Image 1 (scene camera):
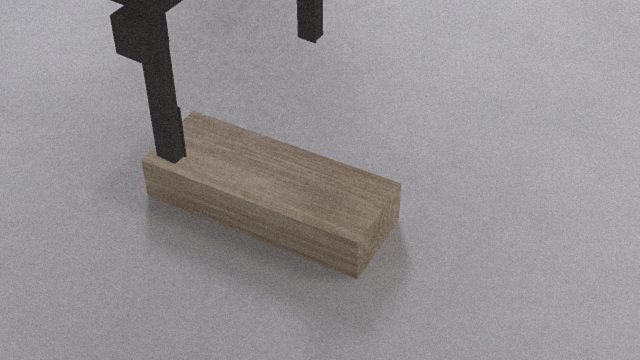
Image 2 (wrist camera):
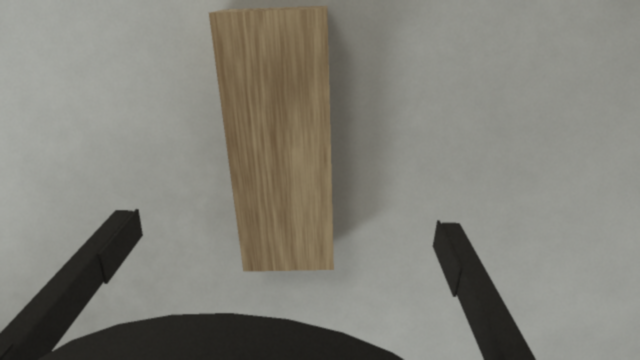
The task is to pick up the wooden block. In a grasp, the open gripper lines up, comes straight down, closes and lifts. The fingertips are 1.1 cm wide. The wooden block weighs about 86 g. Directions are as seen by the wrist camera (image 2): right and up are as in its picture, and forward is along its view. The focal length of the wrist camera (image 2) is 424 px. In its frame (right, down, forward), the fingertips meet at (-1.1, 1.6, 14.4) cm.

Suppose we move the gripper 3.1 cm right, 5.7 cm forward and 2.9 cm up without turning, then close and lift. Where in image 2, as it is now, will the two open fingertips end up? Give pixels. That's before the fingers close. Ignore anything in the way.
(257, 149) and (467, 157)

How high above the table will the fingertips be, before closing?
1.3 cm

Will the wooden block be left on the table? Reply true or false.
true
